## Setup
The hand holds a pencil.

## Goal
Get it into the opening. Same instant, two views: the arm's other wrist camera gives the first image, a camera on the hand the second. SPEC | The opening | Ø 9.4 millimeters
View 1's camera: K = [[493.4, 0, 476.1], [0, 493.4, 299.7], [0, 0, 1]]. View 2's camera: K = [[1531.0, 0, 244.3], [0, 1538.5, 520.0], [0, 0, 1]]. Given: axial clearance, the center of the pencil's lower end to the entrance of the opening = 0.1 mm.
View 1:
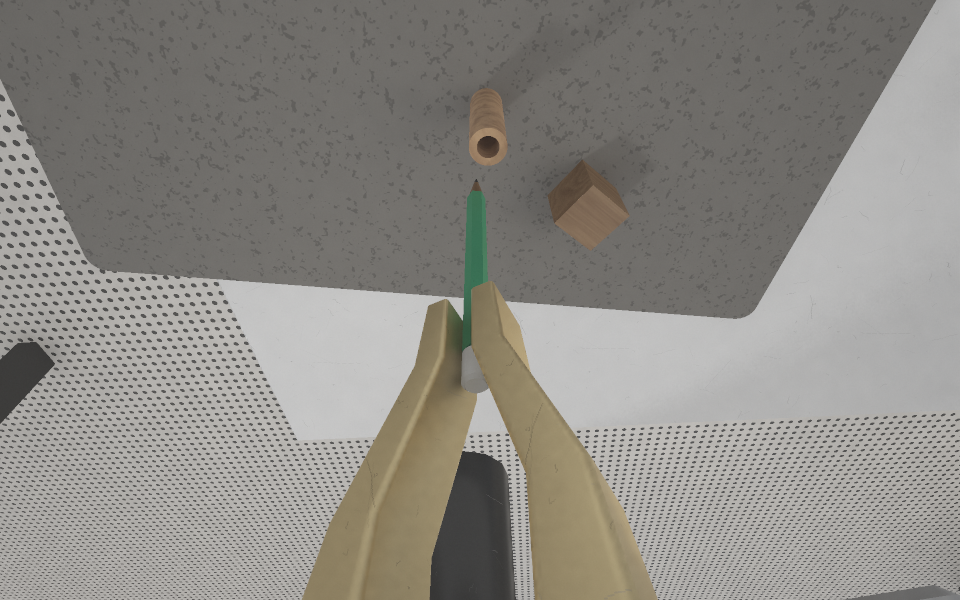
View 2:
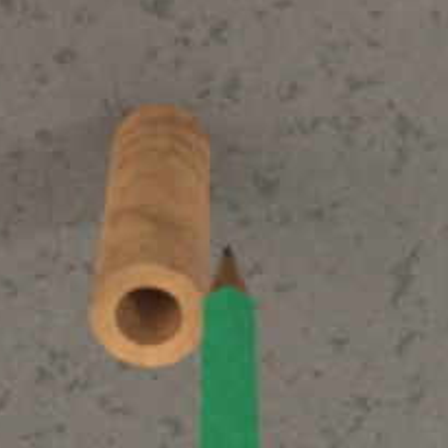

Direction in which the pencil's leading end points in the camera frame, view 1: [0.00, -0.62, 0.78]
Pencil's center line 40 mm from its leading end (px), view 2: [228, 414]
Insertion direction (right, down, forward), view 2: [-0.01, -0.61, 0.80]
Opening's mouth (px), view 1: [488, 147]
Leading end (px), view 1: [476, 179]
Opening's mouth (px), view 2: [148, 316]
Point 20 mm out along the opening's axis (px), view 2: [143, 396]
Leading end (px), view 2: [227, 247]

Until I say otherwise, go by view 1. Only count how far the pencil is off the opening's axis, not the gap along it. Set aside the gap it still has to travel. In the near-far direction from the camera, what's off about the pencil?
It's too far from the camera.

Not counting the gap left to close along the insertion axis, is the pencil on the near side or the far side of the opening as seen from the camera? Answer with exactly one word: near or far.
far
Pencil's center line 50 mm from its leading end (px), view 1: [476, 242]
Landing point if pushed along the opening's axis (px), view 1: [476, 179]

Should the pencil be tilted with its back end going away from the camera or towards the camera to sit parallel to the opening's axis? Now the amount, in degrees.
0°

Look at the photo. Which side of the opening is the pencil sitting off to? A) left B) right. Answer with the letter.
A

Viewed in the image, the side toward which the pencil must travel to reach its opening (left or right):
Right
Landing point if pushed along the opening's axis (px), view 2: [227, 246]
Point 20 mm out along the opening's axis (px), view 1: [489, 167]

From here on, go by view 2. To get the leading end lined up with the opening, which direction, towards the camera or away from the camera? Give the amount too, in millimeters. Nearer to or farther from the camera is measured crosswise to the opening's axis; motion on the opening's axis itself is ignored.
Away, 11.0 mm

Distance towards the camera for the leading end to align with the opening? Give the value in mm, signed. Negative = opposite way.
-11.0
